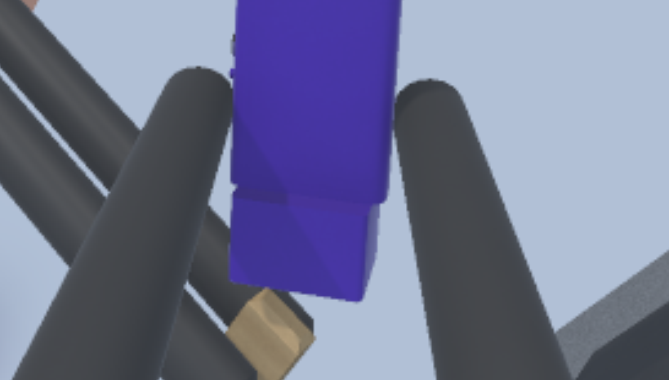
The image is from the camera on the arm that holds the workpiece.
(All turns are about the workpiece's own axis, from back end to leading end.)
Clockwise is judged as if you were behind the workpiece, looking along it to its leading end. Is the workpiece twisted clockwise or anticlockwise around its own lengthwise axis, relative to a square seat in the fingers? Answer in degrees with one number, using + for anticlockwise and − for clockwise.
-11

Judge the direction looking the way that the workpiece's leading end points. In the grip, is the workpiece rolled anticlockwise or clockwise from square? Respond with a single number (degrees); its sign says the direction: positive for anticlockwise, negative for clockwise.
-11

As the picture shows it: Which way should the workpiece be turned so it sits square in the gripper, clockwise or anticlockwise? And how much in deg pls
11° anticlockwise

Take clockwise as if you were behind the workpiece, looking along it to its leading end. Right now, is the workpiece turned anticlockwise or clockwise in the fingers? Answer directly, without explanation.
Clockwise
